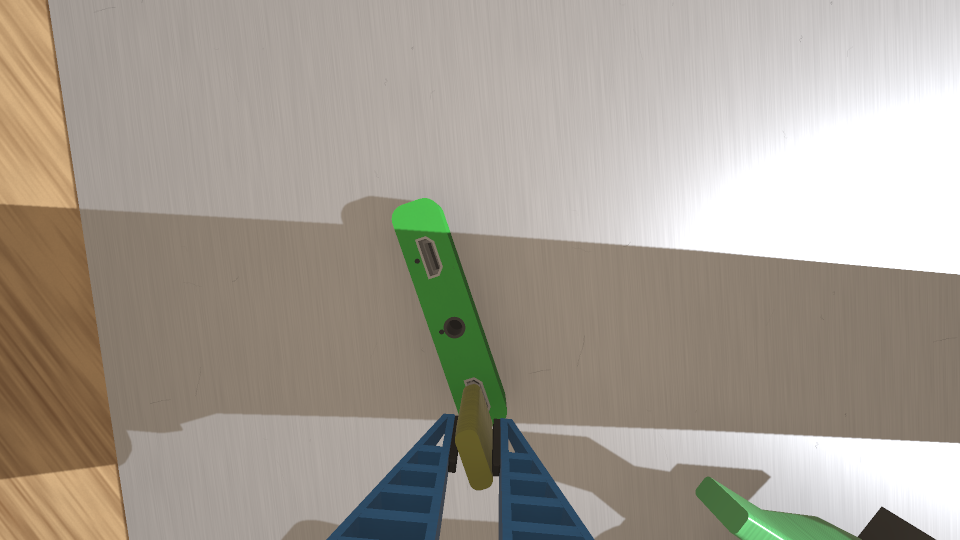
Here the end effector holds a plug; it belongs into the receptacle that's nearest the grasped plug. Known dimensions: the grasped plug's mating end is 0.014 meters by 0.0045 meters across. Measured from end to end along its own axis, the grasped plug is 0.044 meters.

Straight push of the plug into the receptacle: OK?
Yes. It's lined up and straight, so push it straight in.
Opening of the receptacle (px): (478, 397)
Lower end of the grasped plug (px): (478, 397)
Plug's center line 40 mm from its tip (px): (474, 452)
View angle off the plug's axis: 22 degrees
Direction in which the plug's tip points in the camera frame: [0.02, -0.06, 1.00]
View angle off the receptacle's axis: 22 degrees
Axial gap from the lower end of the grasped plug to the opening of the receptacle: 0.2 mm
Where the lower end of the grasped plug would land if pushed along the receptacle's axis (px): (478, 397)
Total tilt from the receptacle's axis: 0 degrees
